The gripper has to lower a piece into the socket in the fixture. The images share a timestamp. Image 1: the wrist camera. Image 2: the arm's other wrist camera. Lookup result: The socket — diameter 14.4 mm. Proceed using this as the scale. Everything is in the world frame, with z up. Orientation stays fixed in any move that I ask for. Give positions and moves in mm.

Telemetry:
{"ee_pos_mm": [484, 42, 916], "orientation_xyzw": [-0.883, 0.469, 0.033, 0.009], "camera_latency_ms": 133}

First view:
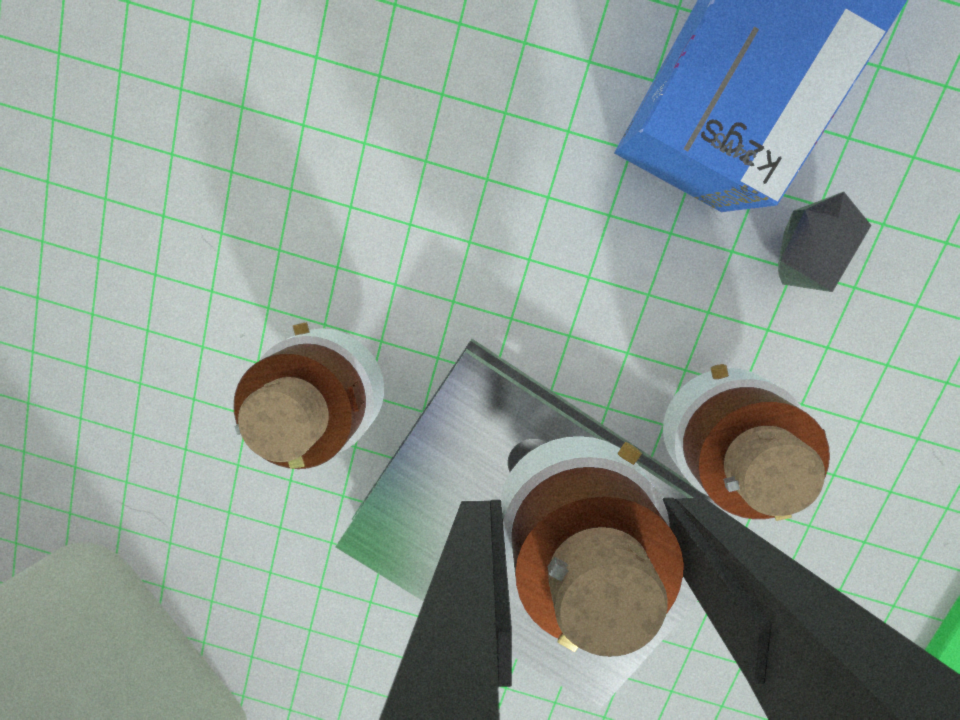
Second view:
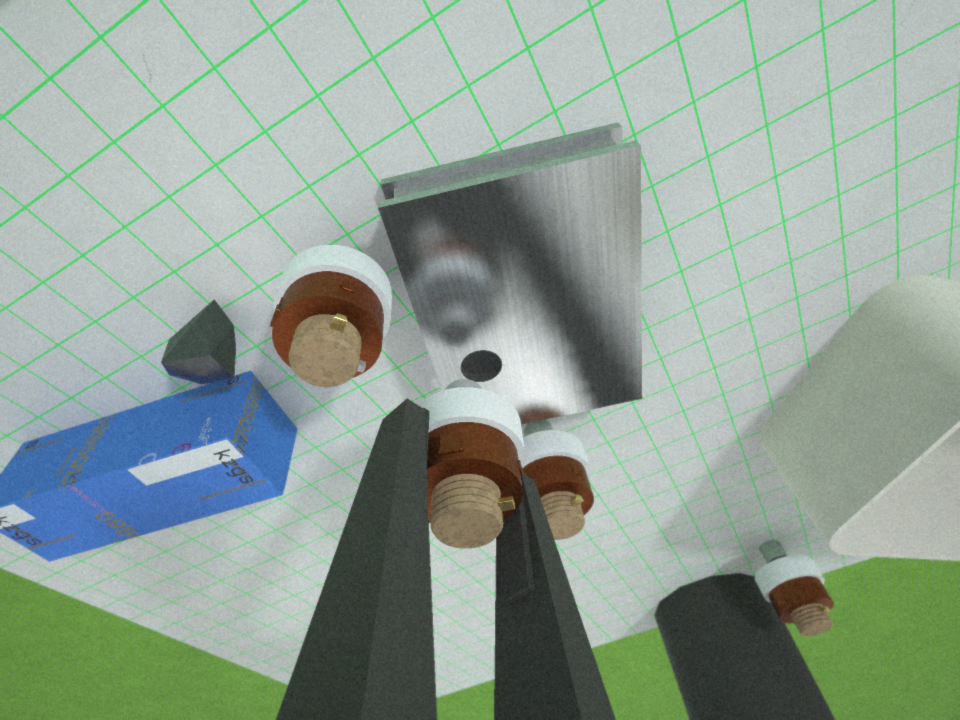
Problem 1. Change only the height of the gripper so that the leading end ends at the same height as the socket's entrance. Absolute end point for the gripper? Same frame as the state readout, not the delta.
[484, 42, 900]

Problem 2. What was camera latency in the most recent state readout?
133 ms
